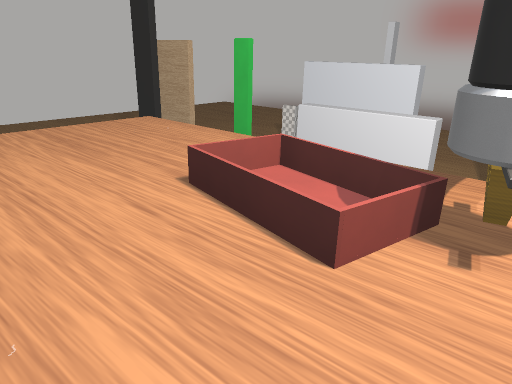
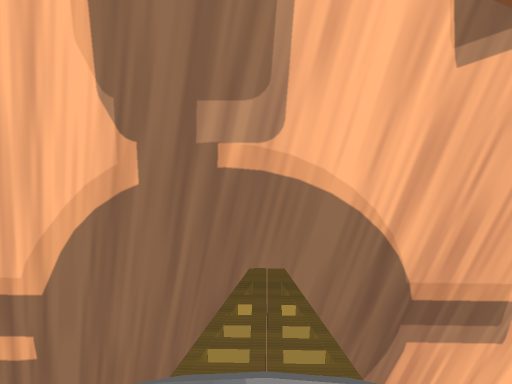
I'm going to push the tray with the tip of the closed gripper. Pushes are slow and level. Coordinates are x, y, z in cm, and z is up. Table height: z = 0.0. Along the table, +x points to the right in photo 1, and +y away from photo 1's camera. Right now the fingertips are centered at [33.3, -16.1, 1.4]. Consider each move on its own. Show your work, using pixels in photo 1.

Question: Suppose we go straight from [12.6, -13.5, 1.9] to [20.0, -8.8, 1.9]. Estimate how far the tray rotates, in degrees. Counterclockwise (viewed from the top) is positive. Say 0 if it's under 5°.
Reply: Center of mass: [299, 188]
Path: [216, 197] to [303, 181]
The line of the push goes through the center of mass.
That leaves almost no lever to turn it.
Answer: 0

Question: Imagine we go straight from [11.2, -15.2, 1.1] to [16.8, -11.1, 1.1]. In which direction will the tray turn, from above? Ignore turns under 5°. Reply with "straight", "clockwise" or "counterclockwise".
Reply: Center of mass: [299, 188]
Path: [196, 214] to [268, 197]
The line of the push goes through the center of mass.
That leaves almost no lever to turn it.
Answer: straight

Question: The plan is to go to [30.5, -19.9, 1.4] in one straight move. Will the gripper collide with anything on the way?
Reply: Path of the gripper's tip: [494, 222] to [487, 246]
Height above the table: 1.4 cm to 1.4 cm
Nothing is in the way.
Answer: No

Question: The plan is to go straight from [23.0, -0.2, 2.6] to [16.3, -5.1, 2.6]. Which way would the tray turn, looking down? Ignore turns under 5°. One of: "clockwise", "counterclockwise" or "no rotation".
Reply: Center of mass: [299, 188]
Path: [321, 151] to [262, 161]
Looking along the push, its line passes 5.2 cm right of the center of mass.
Pushing on the right turns it counterclockwise.
Answer: counterclockwise

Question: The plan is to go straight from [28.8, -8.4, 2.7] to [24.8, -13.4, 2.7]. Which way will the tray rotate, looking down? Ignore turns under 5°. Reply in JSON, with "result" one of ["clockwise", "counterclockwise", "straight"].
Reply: Center of mass: [299, 188]
Path: [399, 173] to [371, 190]
Looking along the push, its line passes 6.7 cm left of the center of mass.
Pushing on the left turns it clockwise.
Answer: {"result": "clockwise"}

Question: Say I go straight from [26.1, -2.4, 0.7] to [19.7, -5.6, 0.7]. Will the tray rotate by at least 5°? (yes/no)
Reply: Center of mass: [299, 188]
Path: [351, 173] to [295, 182]
Looking along the push, its line passes 3.1 cm right of the center of mass.
Pushing on the right turns it counterclockwise.
Answer: yes

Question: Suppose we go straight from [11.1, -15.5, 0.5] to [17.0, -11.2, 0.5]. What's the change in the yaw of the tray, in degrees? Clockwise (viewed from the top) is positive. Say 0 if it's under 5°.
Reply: Center of mass: [299, 188]
Path: [193, 224] to [270, 204]
Looking along the push, its line passes 0.2 cm right of the center of mass.
That leaves almost no lever to turn it.
Answer: 0
